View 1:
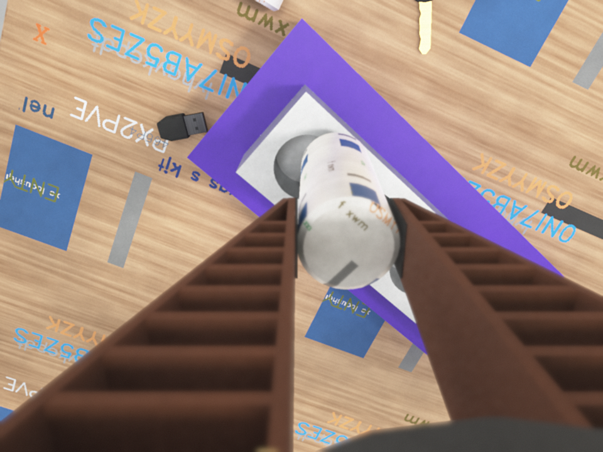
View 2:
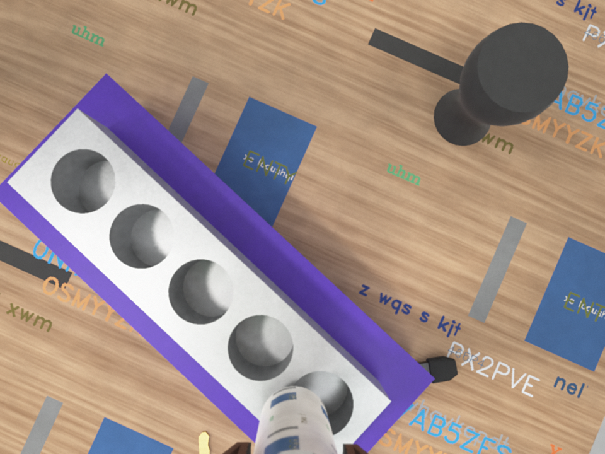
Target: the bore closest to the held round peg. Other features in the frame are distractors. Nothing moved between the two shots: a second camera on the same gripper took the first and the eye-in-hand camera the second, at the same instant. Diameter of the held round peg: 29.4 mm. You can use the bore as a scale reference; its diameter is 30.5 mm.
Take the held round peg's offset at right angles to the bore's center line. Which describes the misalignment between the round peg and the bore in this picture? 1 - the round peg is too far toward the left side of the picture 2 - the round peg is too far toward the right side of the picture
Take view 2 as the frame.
1
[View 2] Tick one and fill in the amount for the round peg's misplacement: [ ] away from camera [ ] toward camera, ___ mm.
Away from camera, 3.0 mm
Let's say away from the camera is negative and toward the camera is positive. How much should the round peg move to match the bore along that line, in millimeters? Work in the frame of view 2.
+3.0 mm
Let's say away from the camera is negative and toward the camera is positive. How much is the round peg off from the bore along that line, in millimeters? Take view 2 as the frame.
-3.0 mm
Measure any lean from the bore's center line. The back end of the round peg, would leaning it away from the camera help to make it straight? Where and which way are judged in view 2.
Yes
